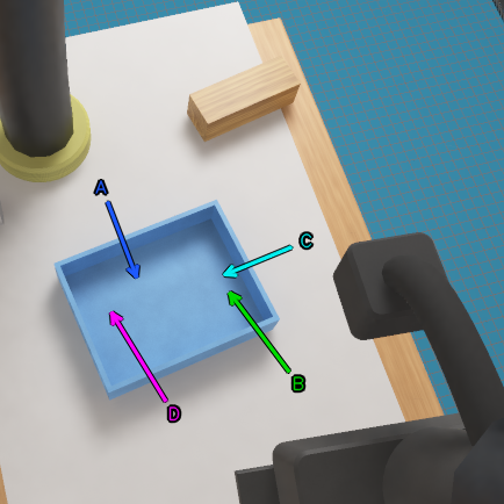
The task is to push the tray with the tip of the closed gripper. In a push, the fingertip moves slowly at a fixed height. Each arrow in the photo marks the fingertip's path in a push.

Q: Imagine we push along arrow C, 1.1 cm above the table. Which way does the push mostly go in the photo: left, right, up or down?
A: left

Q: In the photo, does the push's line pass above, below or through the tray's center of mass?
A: Through it

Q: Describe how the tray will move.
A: It slides along with almost no turn.
